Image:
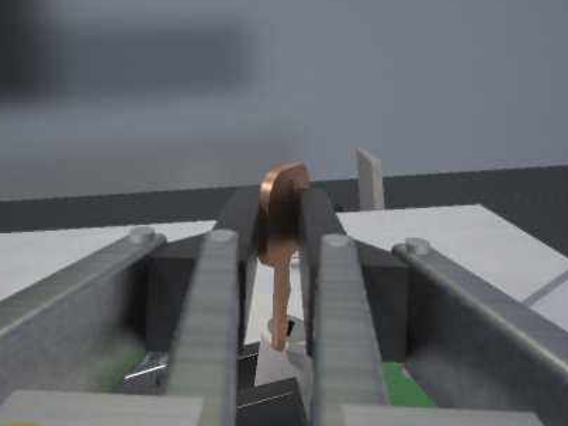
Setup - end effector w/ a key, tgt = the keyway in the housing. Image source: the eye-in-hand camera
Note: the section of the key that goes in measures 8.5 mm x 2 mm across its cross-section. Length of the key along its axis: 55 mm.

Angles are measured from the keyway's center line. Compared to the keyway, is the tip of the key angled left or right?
Right.

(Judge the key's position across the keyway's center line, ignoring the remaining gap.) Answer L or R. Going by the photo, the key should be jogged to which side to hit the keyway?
R

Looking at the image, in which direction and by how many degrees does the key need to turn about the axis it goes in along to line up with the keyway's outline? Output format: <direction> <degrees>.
counterclockwise 12

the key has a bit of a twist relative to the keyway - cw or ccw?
cw

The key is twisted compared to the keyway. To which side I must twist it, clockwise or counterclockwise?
Counterclockwise

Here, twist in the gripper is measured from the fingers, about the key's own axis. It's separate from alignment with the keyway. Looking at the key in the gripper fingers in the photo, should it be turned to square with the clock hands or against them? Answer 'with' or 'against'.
against

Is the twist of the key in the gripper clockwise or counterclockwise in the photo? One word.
clockwise

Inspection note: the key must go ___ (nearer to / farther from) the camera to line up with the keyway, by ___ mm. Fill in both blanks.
Farther from, 11 mm

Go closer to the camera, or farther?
Farther.
